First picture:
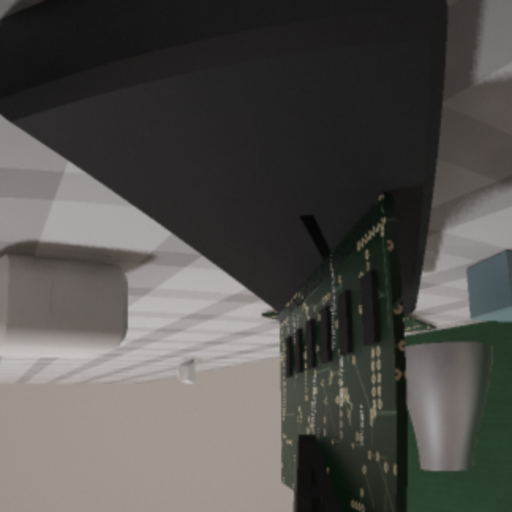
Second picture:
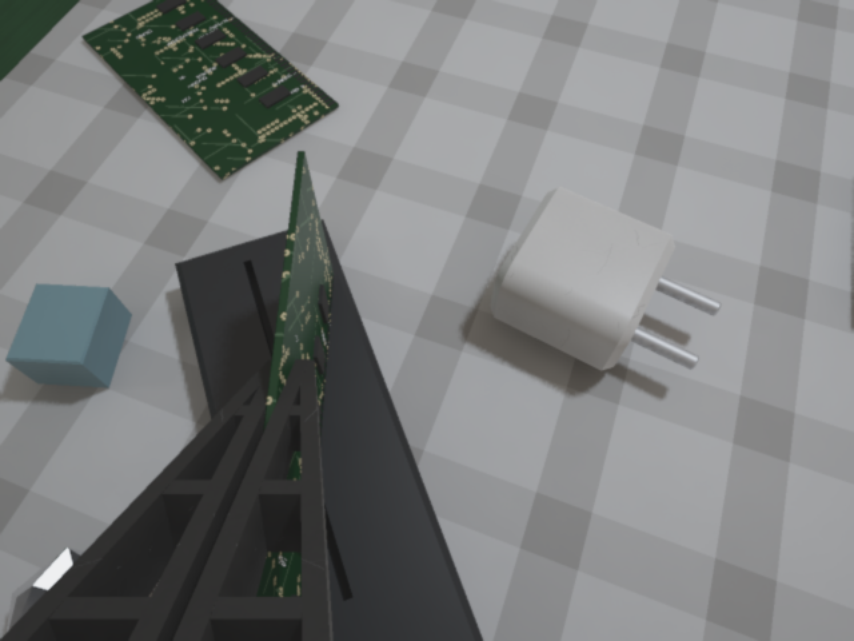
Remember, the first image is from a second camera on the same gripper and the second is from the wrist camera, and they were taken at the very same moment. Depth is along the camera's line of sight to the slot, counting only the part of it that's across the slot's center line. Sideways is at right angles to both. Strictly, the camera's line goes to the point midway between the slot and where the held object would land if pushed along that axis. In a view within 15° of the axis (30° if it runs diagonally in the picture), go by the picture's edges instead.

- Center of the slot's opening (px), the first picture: (339, 280)
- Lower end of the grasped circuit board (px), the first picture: (315, 274)
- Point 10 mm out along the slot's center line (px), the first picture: (341, 322)
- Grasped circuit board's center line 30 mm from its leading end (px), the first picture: (320, 410)
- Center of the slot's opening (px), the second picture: (291, 408)
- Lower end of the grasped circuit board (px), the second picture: (317, 439)
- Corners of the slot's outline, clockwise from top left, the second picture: (244, 266), (252, 264), (350, 589), (341, 593)
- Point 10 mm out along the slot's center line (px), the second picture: (283, 393)
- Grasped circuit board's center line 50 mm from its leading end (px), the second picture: (277, 357)
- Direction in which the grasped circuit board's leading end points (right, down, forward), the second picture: [-0.01, 0.46, 0.89]
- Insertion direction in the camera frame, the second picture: [0.00, 0.47, 0.88]
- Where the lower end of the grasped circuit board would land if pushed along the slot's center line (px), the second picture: (318, 440)
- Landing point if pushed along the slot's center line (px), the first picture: (315, 271)
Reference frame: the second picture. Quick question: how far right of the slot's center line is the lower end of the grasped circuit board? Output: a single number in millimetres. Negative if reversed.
+2
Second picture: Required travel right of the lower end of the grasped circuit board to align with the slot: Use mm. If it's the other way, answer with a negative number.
-2
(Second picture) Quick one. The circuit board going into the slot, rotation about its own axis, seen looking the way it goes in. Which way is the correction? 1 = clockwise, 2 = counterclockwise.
2
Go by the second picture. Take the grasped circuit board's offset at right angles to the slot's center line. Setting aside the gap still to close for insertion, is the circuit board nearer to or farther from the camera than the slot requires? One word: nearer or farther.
nearer
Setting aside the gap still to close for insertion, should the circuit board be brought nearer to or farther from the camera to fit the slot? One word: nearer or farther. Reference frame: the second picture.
farther
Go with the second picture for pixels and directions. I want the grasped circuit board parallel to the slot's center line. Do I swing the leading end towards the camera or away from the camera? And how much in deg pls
Towards, 1°
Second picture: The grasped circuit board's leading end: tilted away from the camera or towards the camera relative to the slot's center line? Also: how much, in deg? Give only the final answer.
Away, 1°
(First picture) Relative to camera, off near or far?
Near
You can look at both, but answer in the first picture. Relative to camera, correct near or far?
Far
